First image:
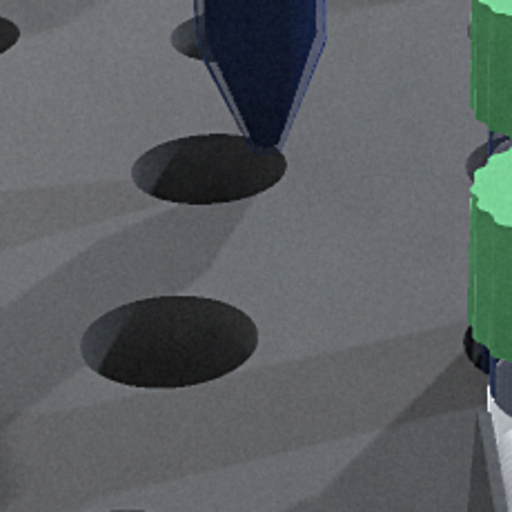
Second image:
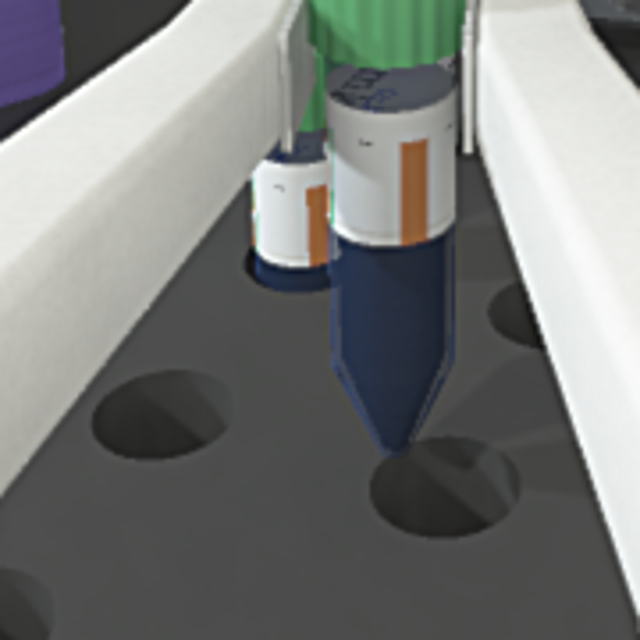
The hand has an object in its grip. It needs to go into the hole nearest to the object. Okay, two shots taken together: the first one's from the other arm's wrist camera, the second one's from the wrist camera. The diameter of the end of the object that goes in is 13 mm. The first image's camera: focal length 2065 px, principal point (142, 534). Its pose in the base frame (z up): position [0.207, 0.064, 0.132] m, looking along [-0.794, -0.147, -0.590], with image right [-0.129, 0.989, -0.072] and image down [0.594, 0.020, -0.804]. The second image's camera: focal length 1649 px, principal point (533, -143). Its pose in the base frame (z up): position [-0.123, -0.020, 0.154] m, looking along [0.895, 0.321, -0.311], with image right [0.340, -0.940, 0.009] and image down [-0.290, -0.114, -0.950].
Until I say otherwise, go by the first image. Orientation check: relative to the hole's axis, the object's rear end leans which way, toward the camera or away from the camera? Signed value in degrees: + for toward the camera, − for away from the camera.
0
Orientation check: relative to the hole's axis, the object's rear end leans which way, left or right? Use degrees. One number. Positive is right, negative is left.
0
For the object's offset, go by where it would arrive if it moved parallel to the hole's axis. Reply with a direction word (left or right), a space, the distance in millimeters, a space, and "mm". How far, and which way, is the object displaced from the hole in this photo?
right 6 mm
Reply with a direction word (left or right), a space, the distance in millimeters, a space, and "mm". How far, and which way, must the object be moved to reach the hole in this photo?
left 6 mm
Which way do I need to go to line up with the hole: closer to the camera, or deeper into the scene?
Deeper into the scene.
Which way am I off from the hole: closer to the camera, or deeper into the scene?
Closer to the camera.
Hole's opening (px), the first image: (208, 168)
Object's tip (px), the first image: (266, 148)
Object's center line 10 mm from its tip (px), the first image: (262, 57)
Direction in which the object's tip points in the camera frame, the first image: [0.08, 0.80, 0.59]
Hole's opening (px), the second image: (445, 485)
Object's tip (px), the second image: (394, 449)
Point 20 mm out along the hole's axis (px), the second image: (444, 324)
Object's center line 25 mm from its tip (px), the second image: (392, 246)
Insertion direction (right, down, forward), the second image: [-0.01, 0.95, 0.31]
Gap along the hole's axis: 2 mm
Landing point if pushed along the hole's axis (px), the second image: (395, 468)
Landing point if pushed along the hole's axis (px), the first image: (267, 170)
